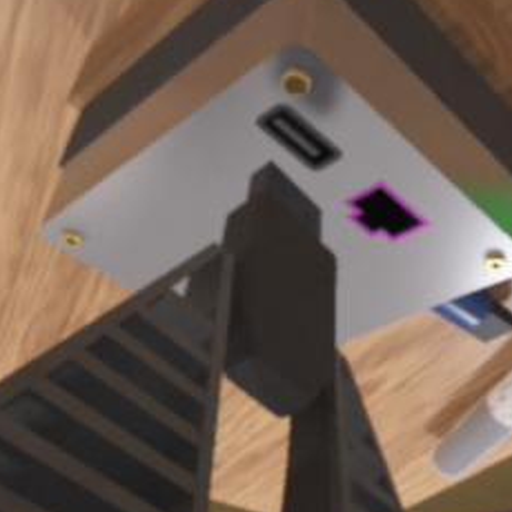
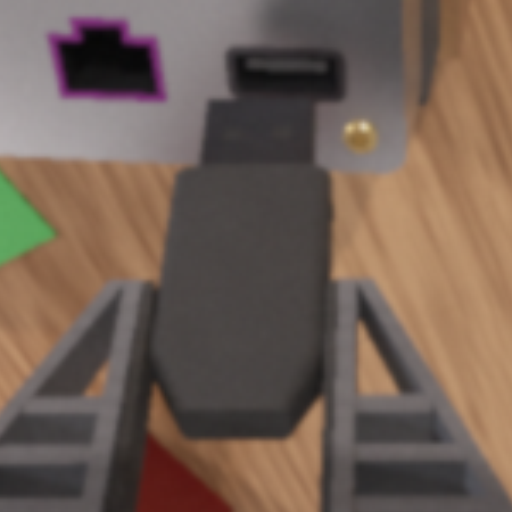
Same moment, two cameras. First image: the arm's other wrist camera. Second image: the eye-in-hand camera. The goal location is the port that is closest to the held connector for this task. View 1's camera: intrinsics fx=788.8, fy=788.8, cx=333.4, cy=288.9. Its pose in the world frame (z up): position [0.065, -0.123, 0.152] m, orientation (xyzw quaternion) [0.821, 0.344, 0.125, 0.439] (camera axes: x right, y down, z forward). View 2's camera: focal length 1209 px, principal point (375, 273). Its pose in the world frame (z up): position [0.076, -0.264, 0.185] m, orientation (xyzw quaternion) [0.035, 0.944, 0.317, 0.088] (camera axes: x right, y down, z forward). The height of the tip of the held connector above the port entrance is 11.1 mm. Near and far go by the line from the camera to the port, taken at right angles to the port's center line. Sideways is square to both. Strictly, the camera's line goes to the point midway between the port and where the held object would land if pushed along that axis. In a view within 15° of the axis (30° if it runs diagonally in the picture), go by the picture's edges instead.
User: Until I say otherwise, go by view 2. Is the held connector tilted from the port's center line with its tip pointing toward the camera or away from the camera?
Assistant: toward
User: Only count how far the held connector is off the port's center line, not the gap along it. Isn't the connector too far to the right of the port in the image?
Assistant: No
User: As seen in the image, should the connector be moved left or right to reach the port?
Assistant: Right
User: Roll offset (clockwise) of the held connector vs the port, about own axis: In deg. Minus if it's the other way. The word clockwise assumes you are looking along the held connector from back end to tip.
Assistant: 2
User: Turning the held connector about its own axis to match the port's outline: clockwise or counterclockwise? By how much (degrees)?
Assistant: counterclockwise, 2 deg
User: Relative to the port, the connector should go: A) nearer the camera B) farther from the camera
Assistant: B
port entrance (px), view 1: (299, 138)
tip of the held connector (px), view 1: (287, 192)
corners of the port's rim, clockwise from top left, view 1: (261, 122), (283, 107), (337, 154), (315, 167)
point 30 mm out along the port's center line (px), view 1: (273, 287)
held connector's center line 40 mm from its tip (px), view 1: (268, 380)
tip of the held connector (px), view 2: (262, 112)
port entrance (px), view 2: (286, 74)
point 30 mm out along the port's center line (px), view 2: (226, 216)
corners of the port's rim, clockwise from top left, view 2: (233, 54), (335, 57), (338, 94), (237, 91)
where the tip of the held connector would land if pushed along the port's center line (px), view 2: (282, 65)
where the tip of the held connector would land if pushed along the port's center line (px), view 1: (296, 142)
